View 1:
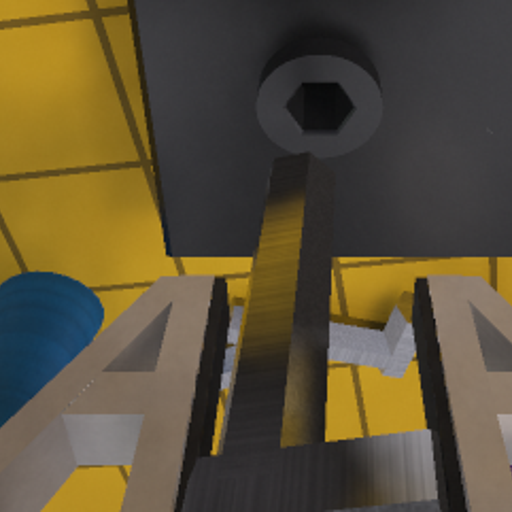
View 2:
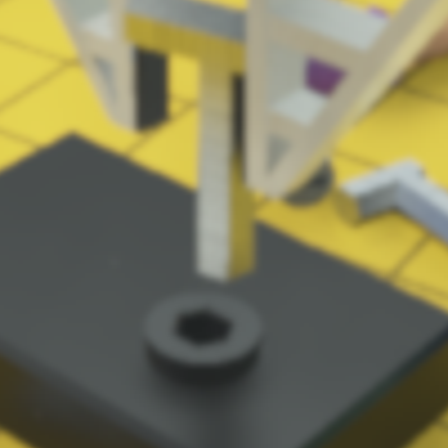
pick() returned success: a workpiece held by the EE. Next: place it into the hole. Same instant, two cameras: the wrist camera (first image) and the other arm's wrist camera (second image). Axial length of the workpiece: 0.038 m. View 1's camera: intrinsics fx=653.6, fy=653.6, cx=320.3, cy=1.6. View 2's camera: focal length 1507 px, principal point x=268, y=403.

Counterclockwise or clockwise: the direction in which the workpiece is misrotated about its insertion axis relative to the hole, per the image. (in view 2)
counterclockwise
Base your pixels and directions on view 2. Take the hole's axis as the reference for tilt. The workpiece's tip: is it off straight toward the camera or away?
Away, by 4°.
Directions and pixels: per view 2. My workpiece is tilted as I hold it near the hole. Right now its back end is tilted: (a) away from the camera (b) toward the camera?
b
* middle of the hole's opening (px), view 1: x=319, y=108
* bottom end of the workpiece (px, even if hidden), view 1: x=301, y=177
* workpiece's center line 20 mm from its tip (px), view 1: x=283, y=331
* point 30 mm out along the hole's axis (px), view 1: x=319, y=324
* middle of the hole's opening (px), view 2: x=203, y=326
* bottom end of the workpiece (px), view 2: x=224, y=264
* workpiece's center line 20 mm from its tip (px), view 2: x=226, y=137
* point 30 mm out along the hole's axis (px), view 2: x=205, y=132
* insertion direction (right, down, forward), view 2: [-0.04, 0.76, 0.64]
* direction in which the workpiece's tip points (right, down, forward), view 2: [-0.04, 0.71, 0.70]
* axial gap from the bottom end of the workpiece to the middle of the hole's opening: 10 mm
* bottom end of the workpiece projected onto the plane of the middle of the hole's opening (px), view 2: x=222, y=327
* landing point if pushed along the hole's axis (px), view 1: x=303, y=119
